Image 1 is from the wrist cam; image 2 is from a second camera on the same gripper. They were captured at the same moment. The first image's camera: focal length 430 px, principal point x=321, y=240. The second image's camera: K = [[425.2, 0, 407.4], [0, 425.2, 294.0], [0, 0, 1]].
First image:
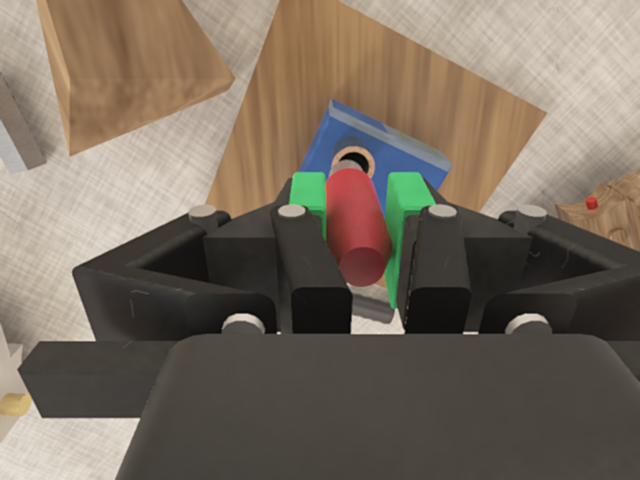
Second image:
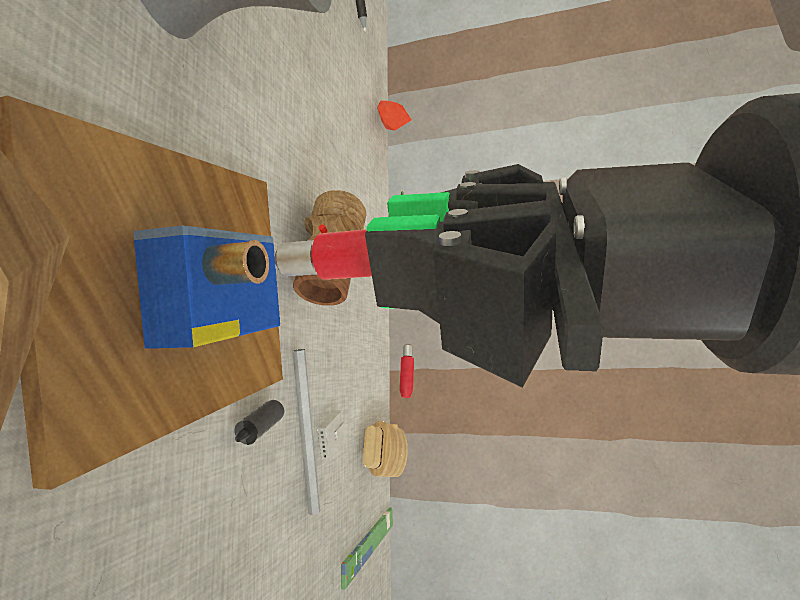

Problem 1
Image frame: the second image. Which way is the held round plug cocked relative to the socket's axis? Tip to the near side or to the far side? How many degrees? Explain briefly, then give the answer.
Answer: If it were straight, the held round plug would be seen about 59° from end-on
It's seen about 59° from end-on
Its rear end leans 59 - 59 = 0°
Final answer: 0 degrees
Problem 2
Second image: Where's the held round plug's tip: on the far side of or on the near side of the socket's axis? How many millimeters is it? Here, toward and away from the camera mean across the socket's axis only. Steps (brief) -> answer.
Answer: The second image: tip at x=281, y=259, socket at x=256, y=261
The first image: tip at x=345, y=175, socket at x=353, y=167
Let g be the gap along the axis, d the offset away from the second image's camera, and s the offset downward in the second image
s ≈ 0.1 mm
In the second image it looks 7.2 mm out along the axis: 0.83 g + 0.56 d = 7.2
In the first image it looks -2.6 mm across the axis (right is positive): 0.8 d - 0.59 s = -2.6
Solving: g = 10.8 mm, d = -3.2 mm
Final answer: near side, 3.2 mm
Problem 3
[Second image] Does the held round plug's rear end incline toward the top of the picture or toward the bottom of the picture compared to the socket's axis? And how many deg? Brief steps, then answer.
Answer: Tip at x=281, y=259
20 mm back along its center line: x=341, y=255
If it were straight, that would be at x=341, y=254
The difference has a component of 0.3 px toward the bottom of the picture
At about 3.41 px/mm, that's 0.3 / 3.41 = 0.1 mm
Its rear end leans asin(0.1 / 20) = 0° that way
Final answer: 0 degrees
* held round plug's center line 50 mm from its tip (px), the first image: x=360, y=258
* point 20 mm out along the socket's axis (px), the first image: x=358, y=189
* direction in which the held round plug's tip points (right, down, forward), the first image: [-0.01, -0.46, 0.89]
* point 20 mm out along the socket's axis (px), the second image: x=313, y=257
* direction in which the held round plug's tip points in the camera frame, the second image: [-0.97, 0.05, 0.26]
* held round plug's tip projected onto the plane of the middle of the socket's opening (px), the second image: x=250, y=262
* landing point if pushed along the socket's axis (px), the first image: x=343, y=164
